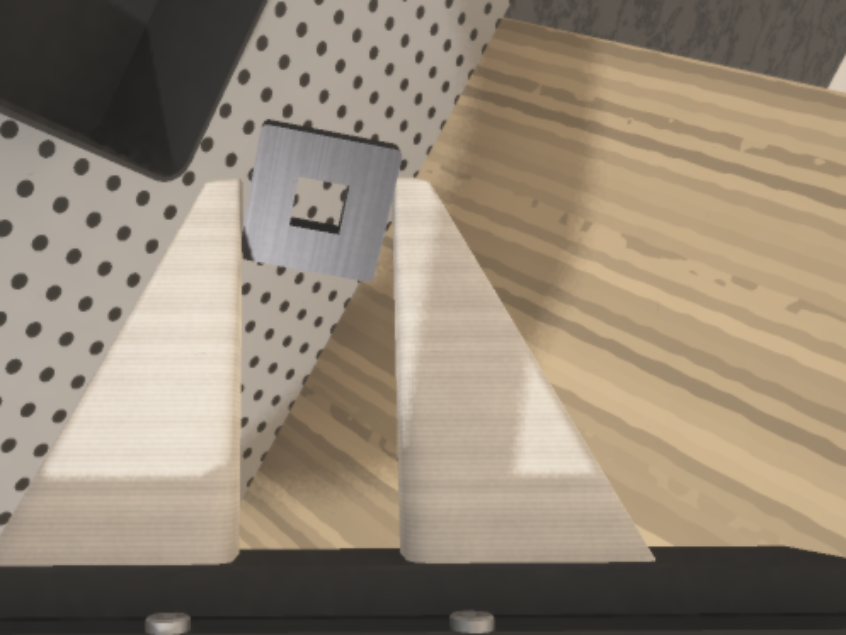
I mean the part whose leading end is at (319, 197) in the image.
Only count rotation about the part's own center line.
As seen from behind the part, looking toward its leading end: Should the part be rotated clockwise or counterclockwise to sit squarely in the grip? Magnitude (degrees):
11.4 degrees counterclockwise
